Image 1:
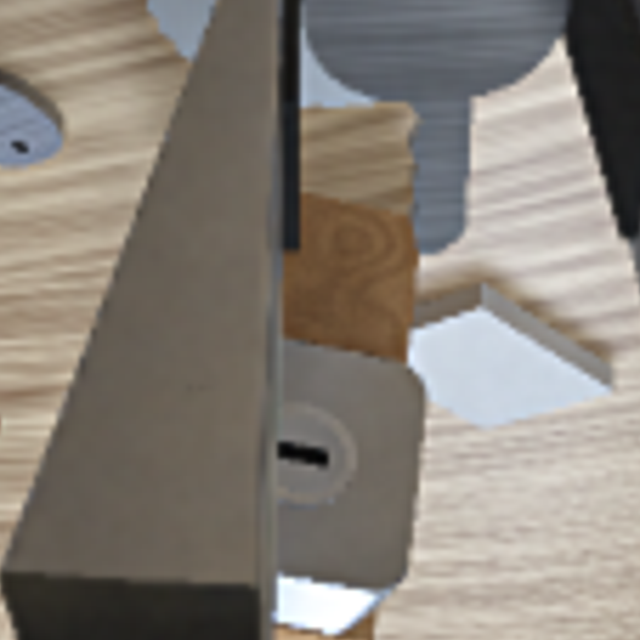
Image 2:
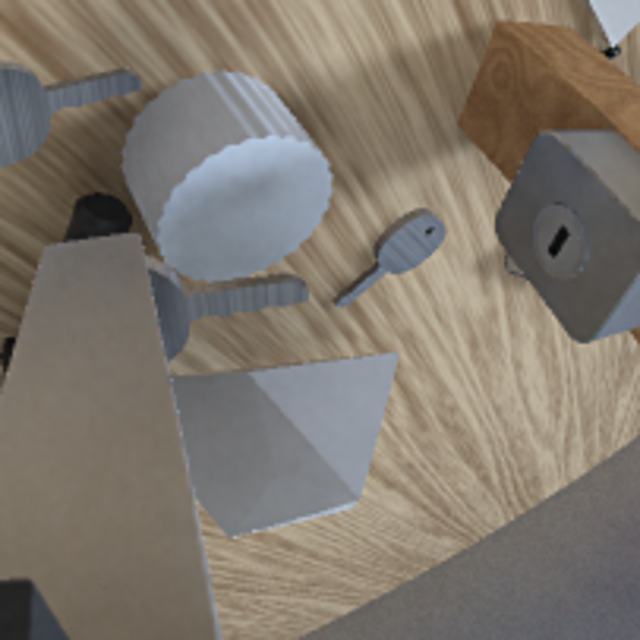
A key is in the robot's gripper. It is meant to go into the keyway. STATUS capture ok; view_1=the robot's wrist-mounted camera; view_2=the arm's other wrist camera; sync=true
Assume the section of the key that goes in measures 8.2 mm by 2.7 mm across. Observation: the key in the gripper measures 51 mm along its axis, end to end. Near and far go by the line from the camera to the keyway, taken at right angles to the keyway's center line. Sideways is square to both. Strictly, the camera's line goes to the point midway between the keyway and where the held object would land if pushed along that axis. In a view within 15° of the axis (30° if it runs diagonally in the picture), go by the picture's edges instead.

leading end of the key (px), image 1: (428,246)
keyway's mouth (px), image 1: (301,454)
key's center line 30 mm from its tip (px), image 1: (434,39)
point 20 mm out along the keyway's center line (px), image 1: (329,408)
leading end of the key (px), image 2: (307,291)
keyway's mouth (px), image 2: (558,241)
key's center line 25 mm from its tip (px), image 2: (177,308)
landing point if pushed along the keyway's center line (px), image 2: (561,245)
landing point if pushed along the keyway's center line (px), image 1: (301,461)
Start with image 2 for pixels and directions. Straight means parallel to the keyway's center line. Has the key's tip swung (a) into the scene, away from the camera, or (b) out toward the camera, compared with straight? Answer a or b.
b
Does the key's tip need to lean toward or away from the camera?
It needs to lean away from the camera.
